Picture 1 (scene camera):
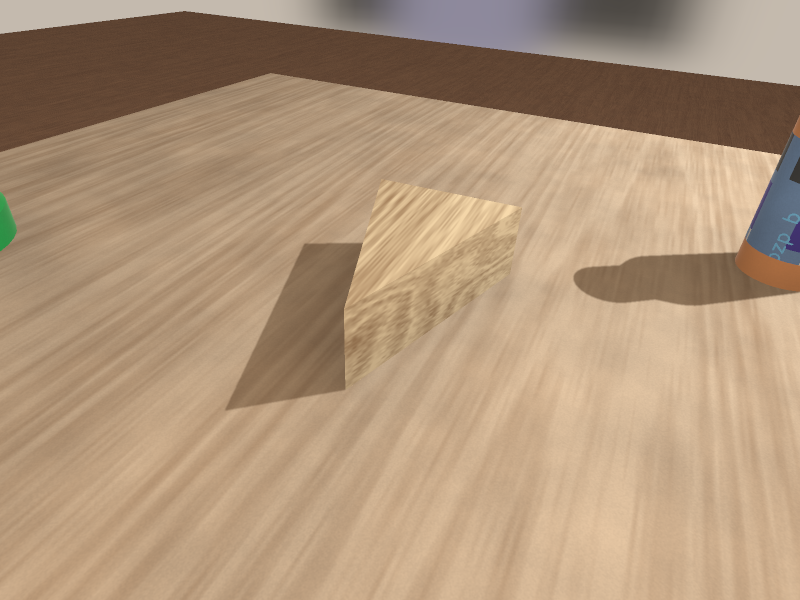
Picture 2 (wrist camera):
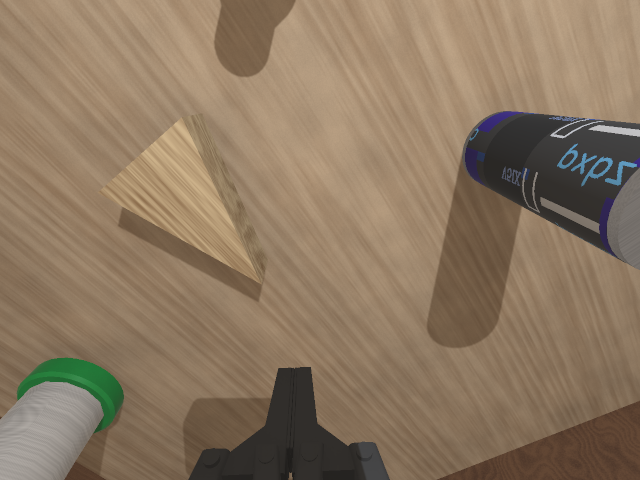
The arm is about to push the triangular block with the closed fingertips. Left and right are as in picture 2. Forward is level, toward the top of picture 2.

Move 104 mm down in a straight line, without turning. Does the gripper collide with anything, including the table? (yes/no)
no
